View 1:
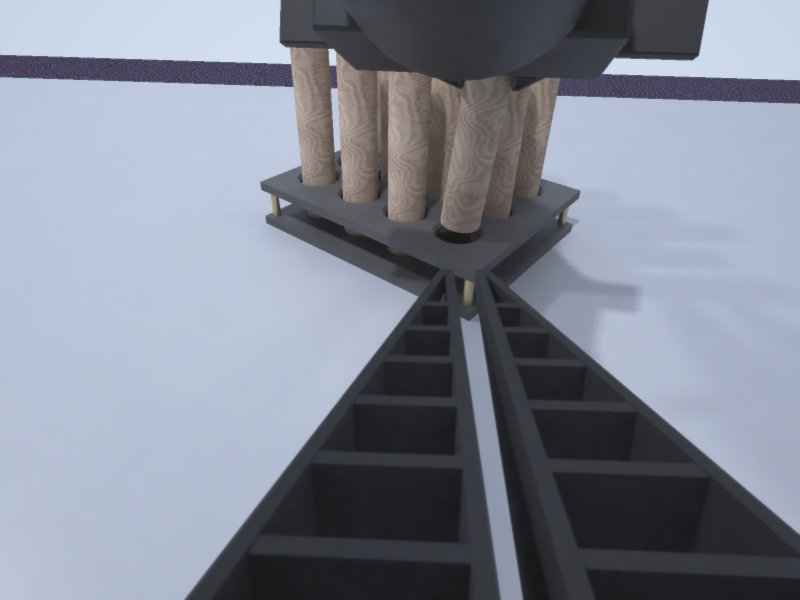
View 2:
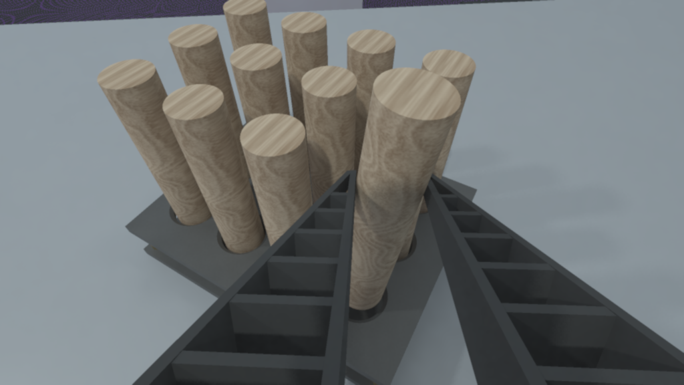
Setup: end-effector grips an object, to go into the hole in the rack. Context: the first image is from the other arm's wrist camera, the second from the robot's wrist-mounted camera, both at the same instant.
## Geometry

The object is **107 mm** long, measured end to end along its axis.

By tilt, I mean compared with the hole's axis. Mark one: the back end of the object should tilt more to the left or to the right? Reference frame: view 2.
left
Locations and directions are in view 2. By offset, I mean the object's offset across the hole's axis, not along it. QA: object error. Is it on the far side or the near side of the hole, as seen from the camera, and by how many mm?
Far side, 1.2 mm
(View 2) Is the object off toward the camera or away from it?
away
